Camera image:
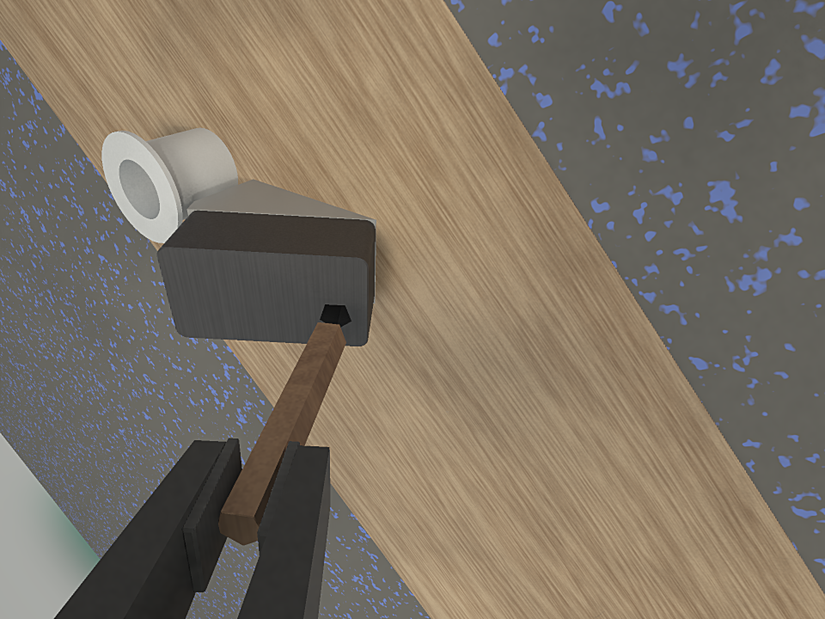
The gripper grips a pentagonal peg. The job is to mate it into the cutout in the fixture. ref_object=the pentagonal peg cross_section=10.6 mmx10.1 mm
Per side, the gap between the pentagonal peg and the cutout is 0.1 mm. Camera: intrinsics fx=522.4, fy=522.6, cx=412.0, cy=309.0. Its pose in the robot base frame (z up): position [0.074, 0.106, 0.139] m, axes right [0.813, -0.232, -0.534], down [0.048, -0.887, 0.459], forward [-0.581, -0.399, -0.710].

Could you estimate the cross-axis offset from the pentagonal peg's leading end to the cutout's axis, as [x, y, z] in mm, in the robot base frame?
[-2.4, -4.9, 0.4]
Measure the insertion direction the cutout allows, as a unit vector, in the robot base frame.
[-0.49, 0.17, -0.86]
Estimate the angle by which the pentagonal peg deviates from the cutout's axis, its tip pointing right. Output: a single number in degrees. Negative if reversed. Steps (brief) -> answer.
Tip at (329, 335)
50 mm back along its center line: (270, 463)
If it were straight, that would be at (295, 472)
The difference has a component of 26.5 px left
At about 4.56 px/mm, that's 26.5 / 4.56 = 5.8 mm
Its back end leans asin(5.8 / 50) = 7° that way, so its tip points right
So: 7
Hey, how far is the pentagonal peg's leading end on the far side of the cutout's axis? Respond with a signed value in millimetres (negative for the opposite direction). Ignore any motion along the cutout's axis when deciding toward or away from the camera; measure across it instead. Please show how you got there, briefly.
Tip at (329, 335), cutout at (335, 316)
Gap along the axis ≈ 17.6 mm
Pushed straight in, it lands at (337, 302)
Its miss has a component of 13.3 px to the near side
Scale that way ≈ 2.44 px/mm
Offset = 13.3 / 2.44 = 5.5 mm
So: -5.5
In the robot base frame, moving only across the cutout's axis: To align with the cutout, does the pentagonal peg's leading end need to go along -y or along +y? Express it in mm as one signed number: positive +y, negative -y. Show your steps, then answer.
Move right ≈ 0.5 mm, along [0.71, -0.49, -0.50]
Move to the far side ≈ 5.5 mm, along [-0.51, -0.85, 0.12]
y: 0.5 × -0.49 + 5.5 × -0.85 = -4.9 mm
So: -4.9
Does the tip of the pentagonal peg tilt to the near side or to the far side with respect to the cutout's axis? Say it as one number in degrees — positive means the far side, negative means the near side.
1
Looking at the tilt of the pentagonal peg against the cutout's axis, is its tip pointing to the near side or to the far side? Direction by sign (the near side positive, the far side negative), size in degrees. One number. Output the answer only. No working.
-1
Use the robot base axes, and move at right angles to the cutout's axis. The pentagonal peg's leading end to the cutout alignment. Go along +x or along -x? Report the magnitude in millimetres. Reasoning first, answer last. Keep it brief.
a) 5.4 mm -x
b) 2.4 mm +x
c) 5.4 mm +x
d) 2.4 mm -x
Move right ≈ 0.5 mm, along [0.71, -0.49, -0.50]
Move to the far side ≈ 5.5 mm, along [-0.51, -0.85, 0.12]
x: 0.5 × 0.71 + 5.5 × -0.51 = -2.4 mm
So: d
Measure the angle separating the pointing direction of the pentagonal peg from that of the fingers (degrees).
10
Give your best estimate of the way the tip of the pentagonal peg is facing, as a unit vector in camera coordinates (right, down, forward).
[0.13, -0.53, 0.84]
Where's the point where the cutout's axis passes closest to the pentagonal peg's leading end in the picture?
(327, 349)
